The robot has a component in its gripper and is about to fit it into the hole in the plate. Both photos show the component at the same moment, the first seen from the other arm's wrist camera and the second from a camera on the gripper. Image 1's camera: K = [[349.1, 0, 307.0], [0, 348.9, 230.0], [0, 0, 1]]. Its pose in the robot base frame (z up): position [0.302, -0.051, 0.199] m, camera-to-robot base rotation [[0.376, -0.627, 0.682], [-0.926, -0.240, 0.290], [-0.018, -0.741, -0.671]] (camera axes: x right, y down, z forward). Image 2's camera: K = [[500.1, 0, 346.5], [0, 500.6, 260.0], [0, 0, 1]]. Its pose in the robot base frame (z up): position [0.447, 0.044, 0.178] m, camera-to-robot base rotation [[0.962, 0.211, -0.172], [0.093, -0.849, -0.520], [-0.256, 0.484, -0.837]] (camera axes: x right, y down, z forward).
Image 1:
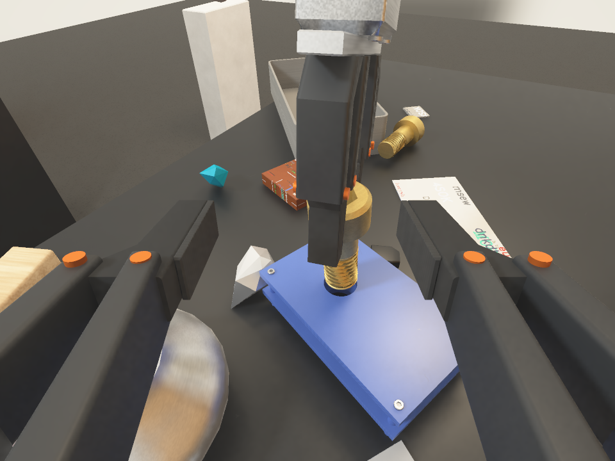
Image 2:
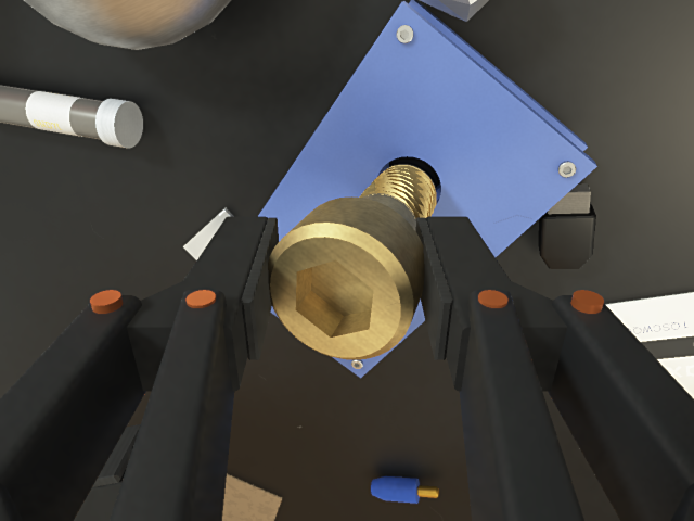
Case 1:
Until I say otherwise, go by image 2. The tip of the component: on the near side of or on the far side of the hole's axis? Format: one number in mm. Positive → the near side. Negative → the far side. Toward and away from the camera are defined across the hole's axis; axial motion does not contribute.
-0.1
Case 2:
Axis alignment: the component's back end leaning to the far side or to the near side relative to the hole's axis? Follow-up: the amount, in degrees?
1 deg to the near side
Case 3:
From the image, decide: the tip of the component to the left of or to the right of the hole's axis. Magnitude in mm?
0.1 mm left
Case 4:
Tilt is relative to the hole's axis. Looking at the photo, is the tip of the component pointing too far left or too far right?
It's pointing too far right.
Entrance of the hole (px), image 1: (340, 282)
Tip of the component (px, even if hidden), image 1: (340, 277)
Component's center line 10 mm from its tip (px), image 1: (340, 266)
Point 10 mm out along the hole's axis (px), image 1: (341, 272)
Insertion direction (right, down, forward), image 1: [0.02, 0.74, 0.67]
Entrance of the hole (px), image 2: (408, 188)
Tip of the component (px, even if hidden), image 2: (404, 195)
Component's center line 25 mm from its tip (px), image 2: (383, 226)
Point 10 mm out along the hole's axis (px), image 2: (402, 201)
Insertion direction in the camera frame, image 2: [0.26, -0.48, 0.84]
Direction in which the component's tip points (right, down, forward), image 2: [0.32, -0.43, 0.84]
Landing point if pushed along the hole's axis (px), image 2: (407, 188)
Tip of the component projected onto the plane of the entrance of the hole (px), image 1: (340, 283)
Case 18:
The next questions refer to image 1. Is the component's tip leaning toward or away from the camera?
It's leaning away from the camera.
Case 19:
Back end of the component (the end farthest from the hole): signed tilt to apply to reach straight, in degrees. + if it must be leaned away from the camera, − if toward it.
3°
